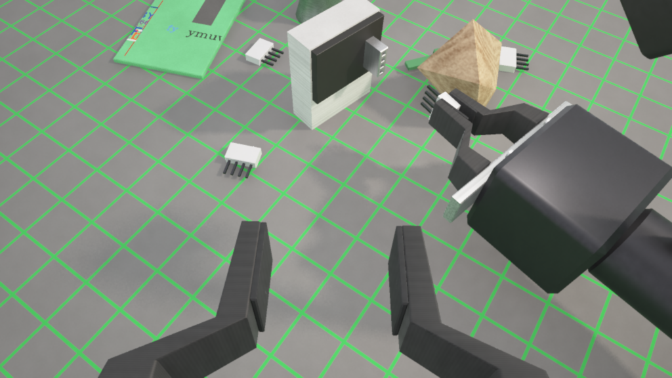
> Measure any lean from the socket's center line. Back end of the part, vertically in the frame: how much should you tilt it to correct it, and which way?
5°, up
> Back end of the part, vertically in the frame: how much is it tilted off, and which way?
5°, down
